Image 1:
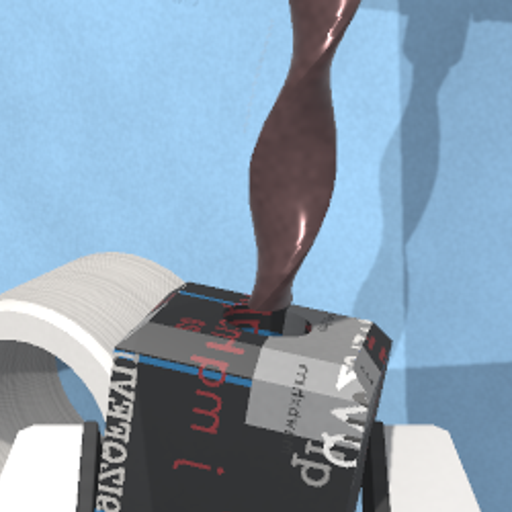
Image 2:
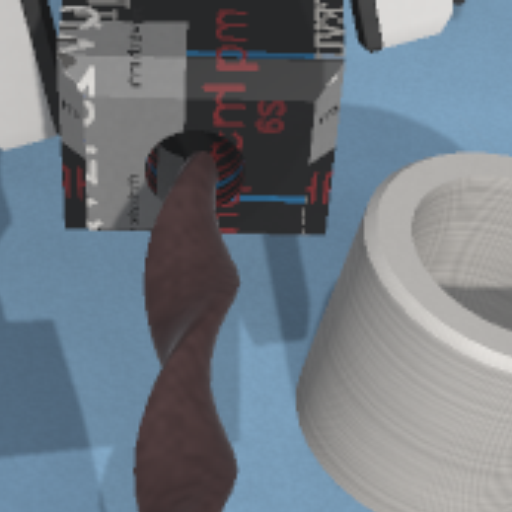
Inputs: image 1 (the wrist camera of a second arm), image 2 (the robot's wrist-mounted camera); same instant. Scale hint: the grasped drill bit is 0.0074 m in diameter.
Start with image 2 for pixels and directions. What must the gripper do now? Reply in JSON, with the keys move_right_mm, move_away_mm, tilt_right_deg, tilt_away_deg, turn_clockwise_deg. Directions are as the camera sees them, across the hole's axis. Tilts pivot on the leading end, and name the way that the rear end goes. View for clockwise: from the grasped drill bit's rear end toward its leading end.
{"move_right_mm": 0.0, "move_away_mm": 0.0, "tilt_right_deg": 0, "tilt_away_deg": 0, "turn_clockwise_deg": 0}
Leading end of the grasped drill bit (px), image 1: (270, 301)
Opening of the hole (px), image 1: (267, 320)
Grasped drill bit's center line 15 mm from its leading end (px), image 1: (299, 129)
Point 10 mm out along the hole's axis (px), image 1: (286, 210)
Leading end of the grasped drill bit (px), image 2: (195, 187)
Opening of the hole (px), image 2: (195, 171)
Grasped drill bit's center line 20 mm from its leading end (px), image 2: (189, 374)
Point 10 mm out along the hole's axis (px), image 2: (192, 260)
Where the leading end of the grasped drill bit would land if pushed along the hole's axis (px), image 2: (195, 171)
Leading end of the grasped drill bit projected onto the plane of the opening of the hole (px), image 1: (267, 320)
